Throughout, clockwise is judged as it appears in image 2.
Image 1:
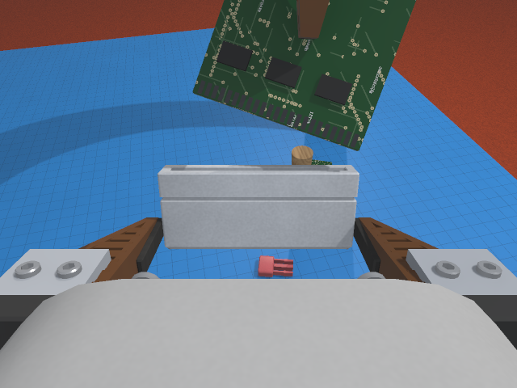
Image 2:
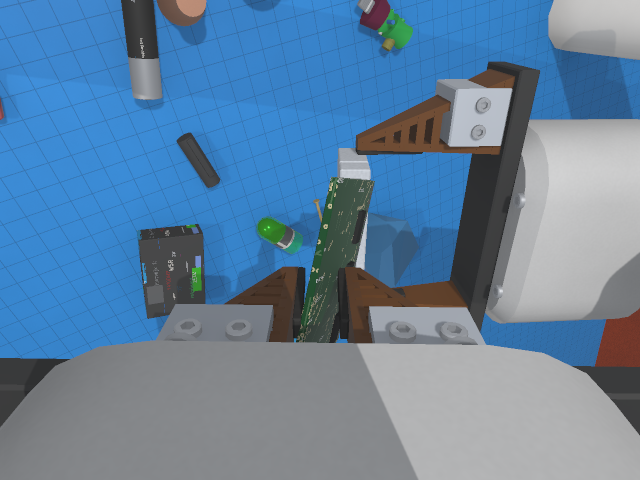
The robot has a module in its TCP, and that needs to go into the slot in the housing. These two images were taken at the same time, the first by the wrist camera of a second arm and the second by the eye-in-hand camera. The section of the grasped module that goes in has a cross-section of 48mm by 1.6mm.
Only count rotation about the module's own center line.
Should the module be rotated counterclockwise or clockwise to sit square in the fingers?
Counterclockwise
